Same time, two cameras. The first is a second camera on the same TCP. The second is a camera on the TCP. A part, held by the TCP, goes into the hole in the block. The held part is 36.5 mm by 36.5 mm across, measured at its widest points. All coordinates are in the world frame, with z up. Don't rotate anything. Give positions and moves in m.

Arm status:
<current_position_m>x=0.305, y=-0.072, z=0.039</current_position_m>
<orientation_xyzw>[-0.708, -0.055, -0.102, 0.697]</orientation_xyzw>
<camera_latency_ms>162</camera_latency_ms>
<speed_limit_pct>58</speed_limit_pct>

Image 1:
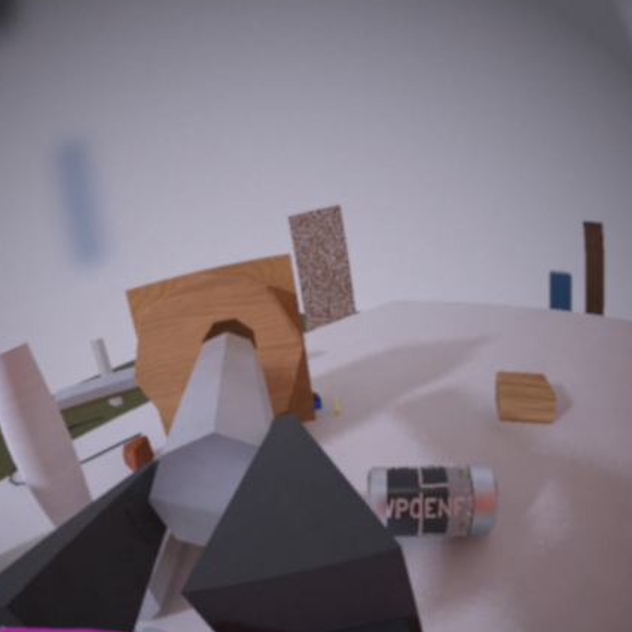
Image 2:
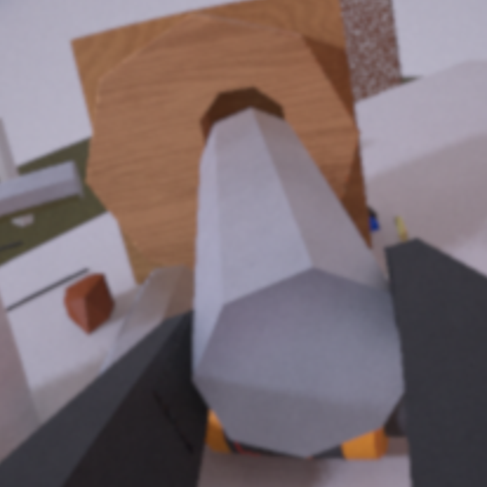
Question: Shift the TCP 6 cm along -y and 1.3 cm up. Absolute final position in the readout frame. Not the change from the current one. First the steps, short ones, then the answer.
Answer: Now at x=0.305, y=-0.072, z=0.039
Move by x=0.000, y=-0.060, z=0.013
x: 0.305 + 0.000 = 0.305
y: -0.072 - 0.060 = -0.132
z: 0.039 + 0.013 = 0.052
Final answer: x=0.305, y=-0.132, z=0.052
